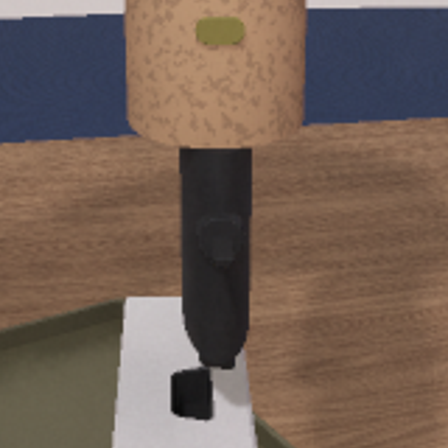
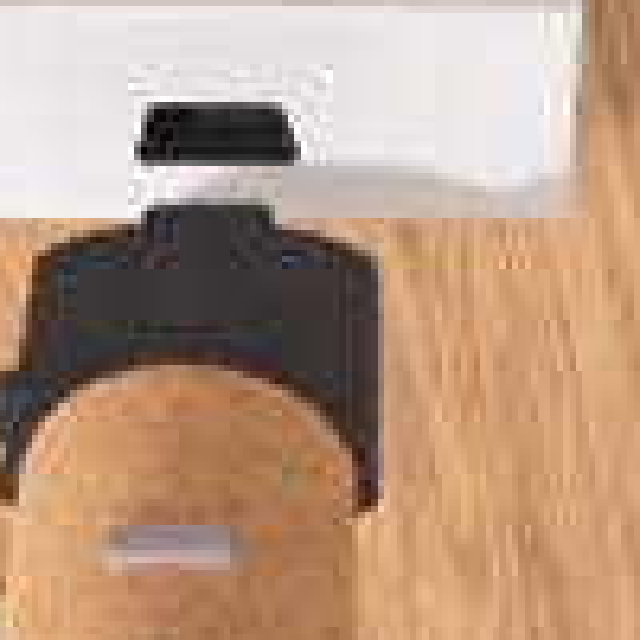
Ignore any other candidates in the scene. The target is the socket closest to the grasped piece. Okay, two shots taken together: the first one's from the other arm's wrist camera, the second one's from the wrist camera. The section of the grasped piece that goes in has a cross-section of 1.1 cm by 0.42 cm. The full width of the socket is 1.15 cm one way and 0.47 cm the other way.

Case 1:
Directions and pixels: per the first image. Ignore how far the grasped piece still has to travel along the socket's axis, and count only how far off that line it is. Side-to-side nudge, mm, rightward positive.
-3.0 mm
